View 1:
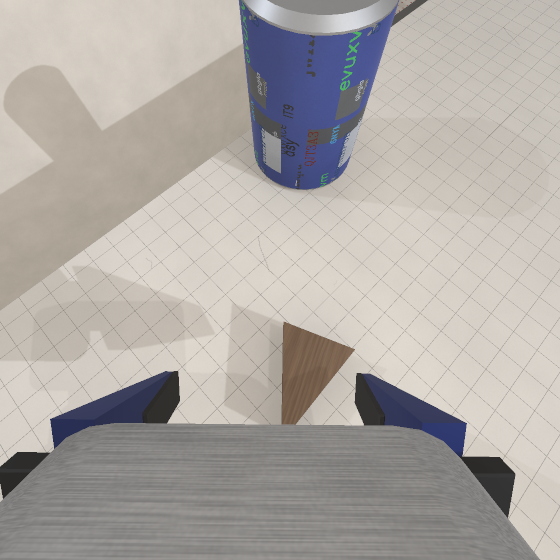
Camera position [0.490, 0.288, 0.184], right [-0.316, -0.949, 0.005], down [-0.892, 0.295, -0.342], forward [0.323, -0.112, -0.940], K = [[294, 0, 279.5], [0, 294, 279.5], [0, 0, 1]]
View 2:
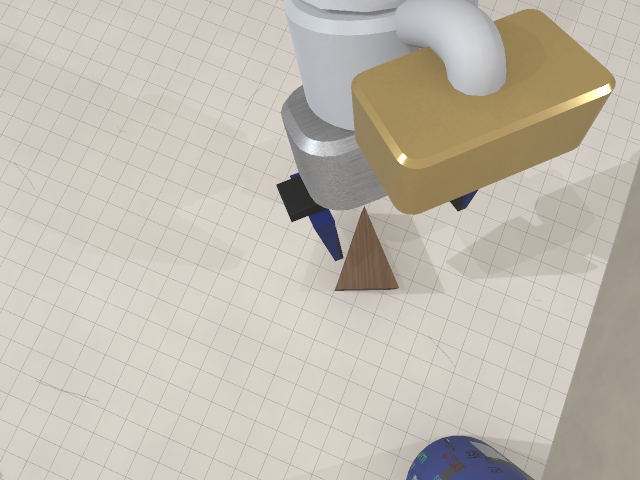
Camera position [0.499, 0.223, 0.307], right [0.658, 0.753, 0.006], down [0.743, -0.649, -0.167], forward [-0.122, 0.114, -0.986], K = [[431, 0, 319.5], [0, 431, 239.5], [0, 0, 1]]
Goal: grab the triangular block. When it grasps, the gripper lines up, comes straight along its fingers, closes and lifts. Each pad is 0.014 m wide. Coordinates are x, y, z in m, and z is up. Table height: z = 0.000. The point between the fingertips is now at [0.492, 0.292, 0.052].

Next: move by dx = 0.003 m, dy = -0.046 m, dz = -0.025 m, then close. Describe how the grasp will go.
The fingers miss it, and close on air.
